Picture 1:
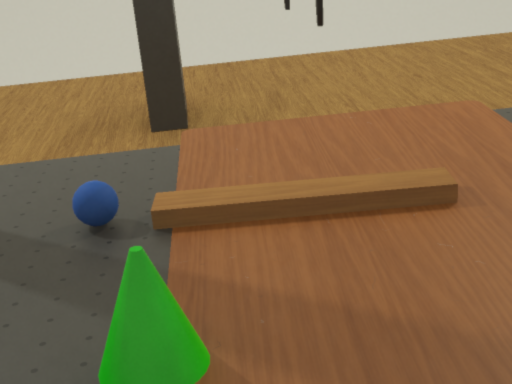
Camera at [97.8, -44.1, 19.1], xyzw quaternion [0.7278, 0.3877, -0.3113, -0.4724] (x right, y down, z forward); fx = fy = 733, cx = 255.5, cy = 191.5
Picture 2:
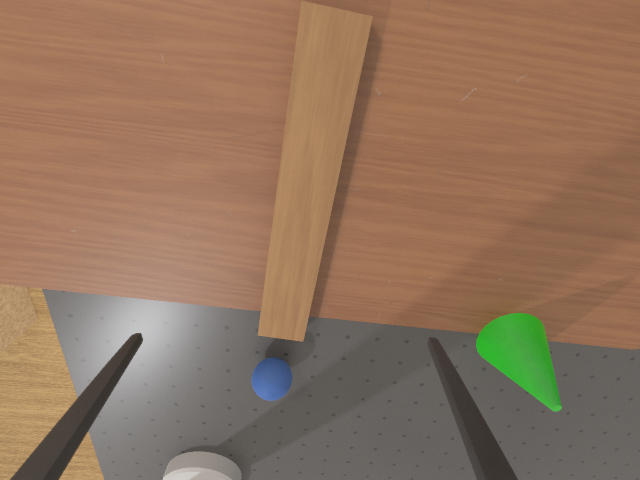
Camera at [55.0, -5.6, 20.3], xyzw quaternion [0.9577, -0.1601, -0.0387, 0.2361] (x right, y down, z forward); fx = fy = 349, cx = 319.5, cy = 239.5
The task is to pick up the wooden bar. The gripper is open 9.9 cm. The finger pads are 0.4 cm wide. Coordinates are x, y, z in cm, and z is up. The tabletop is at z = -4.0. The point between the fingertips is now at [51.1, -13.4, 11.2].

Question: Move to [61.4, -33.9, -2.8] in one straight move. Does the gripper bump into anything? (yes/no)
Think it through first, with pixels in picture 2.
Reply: Path of the gripper's tip: [285, 338] to [485, 361]
Height above the table: 15.2 cm to 1.2 cm
After 21.6 cm, a finger hits the cone at [533, 362].
Answer: yes
